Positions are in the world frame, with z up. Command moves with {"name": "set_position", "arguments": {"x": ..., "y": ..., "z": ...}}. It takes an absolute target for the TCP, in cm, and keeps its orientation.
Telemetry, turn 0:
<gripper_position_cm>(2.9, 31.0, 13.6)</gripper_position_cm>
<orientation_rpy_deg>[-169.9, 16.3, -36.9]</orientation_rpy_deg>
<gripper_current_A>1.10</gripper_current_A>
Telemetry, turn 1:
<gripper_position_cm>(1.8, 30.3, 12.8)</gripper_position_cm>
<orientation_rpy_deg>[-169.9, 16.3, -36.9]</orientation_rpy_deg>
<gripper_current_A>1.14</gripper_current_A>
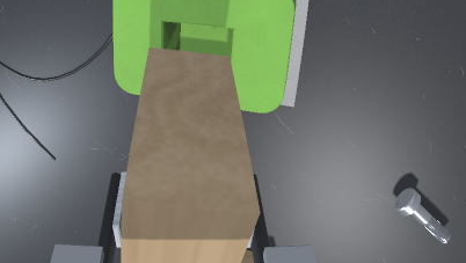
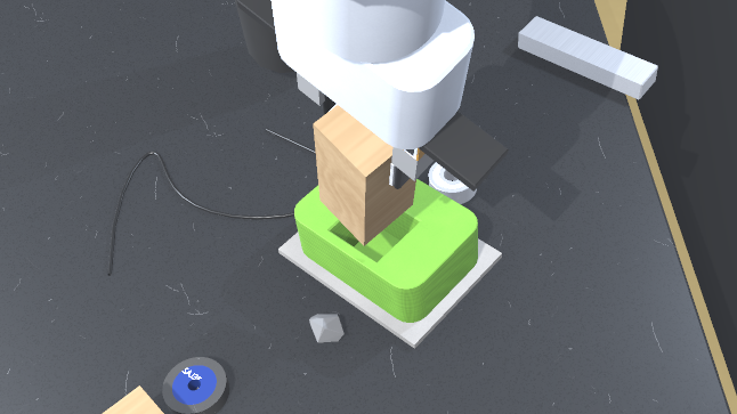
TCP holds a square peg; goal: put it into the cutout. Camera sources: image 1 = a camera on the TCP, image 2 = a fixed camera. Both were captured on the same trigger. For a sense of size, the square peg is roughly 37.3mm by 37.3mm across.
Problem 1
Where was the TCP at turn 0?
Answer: (2.9, 31.0, 13.6)

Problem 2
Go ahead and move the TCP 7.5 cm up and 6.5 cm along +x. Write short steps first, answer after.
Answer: Now at (1.8, 30.3, 12.8)
Move by (6.5, 0.0, 7.5)
x: 1.8 + 6.5 = 8.3
y: 30.3 + 0.0 = 30.3
z: 12.8 + 7.5 = 20.3
Answer: {"name": "set_position", "arguments": {"x": 8.3, "y": 30.3, "z": 20.3}}
